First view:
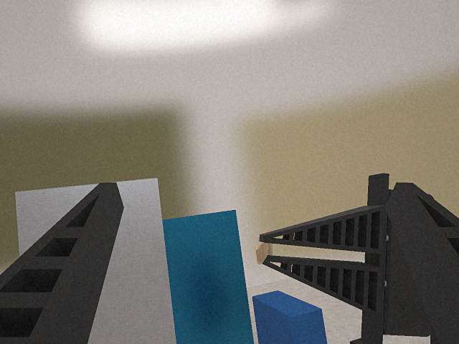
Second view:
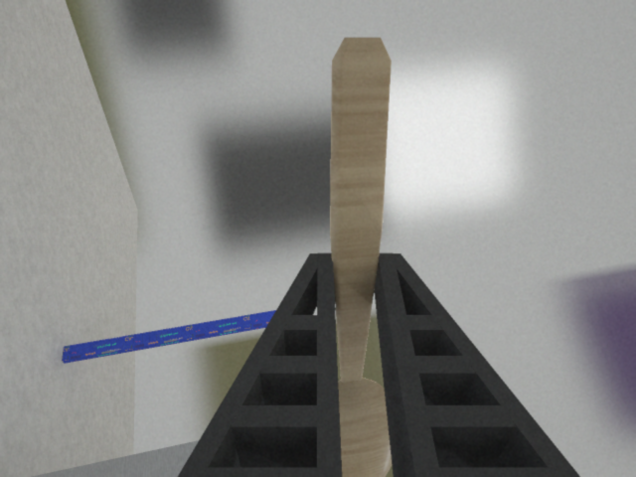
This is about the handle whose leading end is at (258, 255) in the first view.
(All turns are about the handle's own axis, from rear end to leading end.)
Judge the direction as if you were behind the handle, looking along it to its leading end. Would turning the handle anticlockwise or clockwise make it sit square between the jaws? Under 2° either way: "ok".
anticlockwise
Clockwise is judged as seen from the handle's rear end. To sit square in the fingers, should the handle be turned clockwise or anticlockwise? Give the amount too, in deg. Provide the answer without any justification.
anticlockwise, 13°
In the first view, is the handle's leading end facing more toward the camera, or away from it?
toward
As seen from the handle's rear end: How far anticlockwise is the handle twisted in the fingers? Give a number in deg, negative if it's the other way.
-13
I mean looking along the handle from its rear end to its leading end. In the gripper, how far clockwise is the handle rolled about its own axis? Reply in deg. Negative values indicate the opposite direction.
13
